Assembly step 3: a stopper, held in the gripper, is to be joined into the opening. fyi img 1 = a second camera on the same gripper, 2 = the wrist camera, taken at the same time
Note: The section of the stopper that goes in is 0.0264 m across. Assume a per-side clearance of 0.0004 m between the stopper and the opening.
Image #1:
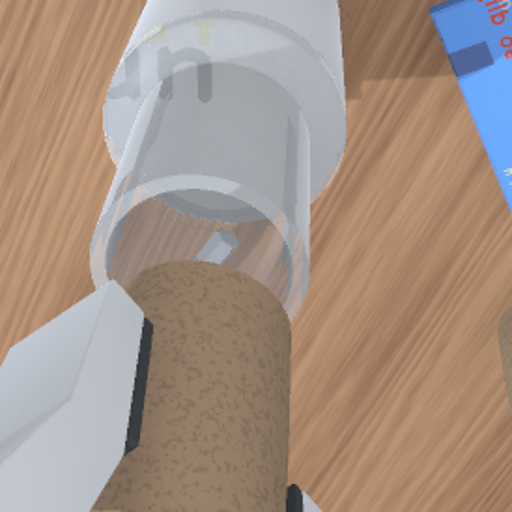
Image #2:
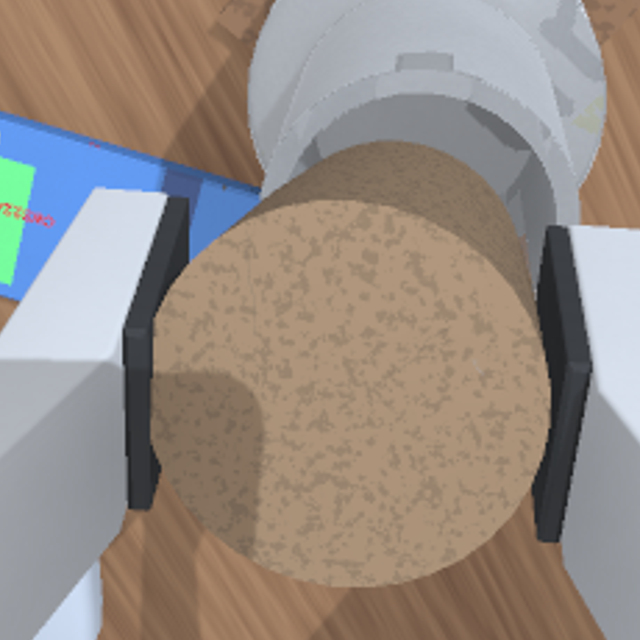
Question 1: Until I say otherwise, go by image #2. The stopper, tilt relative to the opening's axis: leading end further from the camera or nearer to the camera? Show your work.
If it were straight, the stopper would be seen about 24° from end-on
It's seen about 16° from end-on
Its rear end leans 24 - 16 = 8° nearer to the camera, so its leading end points further from the camera
Answer: Further
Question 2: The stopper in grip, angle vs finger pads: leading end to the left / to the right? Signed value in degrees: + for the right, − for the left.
5
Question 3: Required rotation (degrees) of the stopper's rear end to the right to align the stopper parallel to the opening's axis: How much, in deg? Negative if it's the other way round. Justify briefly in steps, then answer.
Leading end at (391, 268)
30 mm back along its center line: (351, 378)
If it were straight, that would be at (375, 433)
The difference has a component of 28.2 px to the left
At about 13.96 px/mm, that's 28.2 / 13.96 = 2.0 mm
Its rear end leans asin(2.0 / 30) = 4° that way, so its leading end points to the right
Answer: 4
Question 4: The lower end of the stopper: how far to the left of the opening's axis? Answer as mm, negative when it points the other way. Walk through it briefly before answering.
Leading end at (391, 268), opening at (418, 226)
Gap along the axis ≈ 9.7 mm
Pushed straight in, it lands at (395, 229)
Its miss has a component of 22.5 px to the left
Scale that way ≈ 10.17 px/mm
Offset = 22.5 / 10.17 = 2.2 mm
Answer: 2.2
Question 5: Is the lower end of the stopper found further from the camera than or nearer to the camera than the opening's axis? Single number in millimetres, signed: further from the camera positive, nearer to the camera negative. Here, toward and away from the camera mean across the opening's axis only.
0.5
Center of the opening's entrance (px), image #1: (198, 269)
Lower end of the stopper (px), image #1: (203, 325)
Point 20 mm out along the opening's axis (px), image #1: (179, 372)
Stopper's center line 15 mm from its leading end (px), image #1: (181, 424)
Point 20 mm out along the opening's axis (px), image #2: (413, 313)
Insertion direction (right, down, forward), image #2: [0.06, -0.41, 0.91]
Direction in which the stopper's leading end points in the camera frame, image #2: [0.12, -0.27, 0.96]
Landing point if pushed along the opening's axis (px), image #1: (210, 278)
